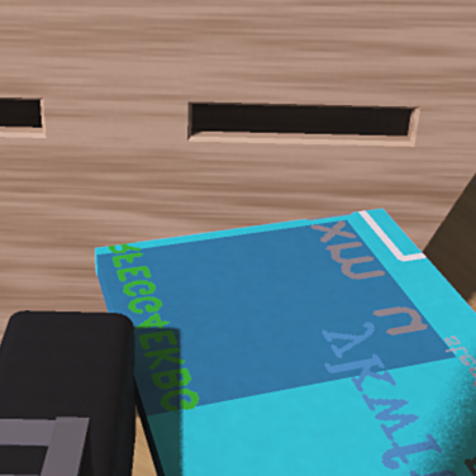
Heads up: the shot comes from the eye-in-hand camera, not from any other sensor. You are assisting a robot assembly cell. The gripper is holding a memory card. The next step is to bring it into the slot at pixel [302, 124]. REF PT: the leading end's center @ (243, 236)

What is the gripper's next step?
Swing the memory card's rear end 16° to the left and 6° nearer to the camera, pivoting on its leading end. Move the memory card 7.3 mm to the right and 6.6 mm further from the camera. Then push it straight in.
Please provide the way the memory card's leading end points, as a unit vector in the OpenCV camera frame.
[-0.27, -0.48, 0.83]
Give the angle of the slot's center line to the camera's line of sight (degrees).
25°
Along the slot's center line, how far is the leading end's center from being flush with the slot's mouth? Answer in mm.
33.0 mm
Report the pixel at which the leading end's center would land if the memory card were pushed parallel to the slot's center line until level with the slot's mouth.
(231, 83)
